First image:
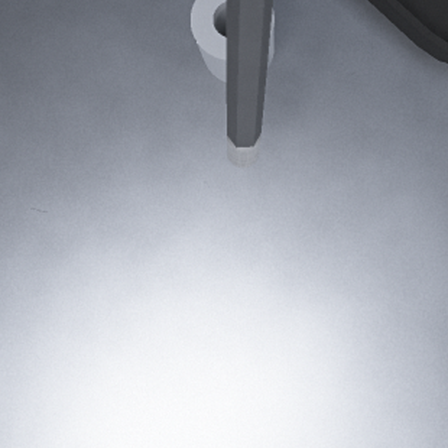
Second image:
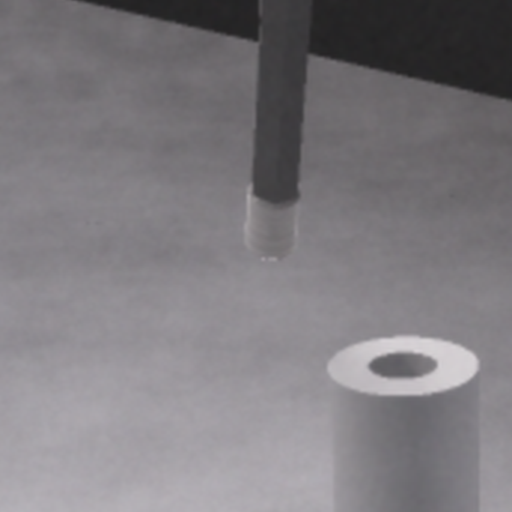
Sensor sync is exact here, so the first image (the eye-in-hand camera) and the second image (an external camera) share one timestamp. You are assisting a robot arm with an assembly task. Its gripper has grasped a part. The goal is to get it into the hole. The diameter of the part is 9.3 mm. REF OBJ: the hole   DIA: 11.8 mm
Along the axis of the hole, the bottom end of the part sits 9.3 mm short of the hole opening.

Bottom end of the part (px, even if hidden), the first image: (243, 154)
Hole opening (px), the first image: (232, 19)
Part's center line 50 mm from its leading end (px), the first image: (247, 58)
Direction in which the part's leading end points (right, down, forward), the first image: [-0.02, 0.47, 0.88]
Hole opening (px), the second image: (403, 365)
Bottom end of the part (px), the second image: (270, 247)
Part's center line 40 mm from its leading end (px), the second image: (282, 54)
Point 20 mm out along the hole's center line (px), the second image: (400, 250)
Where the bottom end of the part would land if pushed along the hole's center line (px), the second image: (273, 295)
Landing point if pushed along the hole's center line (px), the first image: (244, 157)

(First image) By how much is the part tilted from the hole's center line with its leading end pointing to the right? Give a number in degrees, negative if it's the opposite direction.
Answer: -3.1

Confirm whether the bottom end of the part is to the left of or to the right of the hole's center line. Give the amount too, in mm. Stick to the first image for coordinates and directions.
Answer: Right, 4 mm

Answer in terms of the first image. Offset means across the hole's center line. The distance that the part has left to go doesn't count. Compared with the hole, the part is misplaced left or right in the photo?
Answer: Right

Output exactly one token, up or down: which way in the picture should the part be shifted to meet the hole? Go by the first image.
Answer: up

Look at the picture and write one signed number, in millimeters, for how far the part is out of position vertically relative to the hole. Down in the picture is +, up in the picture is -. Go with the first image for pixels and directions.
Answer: +42 mm

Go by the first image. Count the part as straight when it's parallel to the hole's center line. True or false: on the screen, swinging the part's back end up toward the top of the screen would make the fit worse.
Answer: True

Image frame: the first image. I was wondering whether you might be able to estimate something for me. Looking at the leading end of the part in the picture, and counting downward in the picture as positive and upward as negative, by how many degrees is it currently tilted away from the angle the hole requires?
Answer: +20.1°

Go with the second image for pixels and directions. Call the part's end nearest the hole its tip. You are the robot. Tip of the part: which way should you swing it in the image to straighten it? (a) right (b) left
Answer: a
